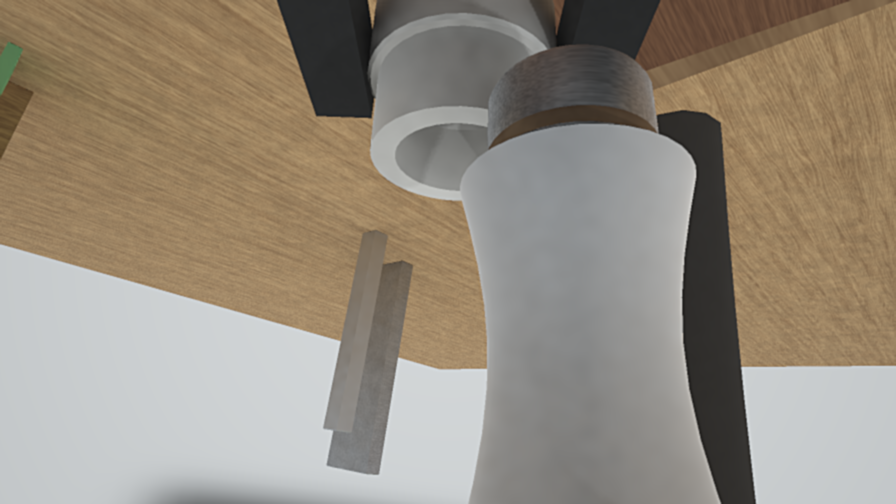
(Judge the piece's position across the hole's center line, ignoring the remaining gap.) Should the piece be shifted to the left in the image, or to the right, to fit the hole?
It should be shifted to the left.
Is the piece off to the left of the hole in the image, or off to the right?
It's off to the right.
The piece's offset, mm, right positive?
12.7 mm
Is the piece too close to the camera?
Yes.
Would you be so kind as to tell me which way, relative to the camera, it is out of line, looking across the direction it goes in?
Toward the camera
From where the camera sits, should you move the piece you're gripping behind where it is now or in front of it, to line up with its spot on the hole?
Behind
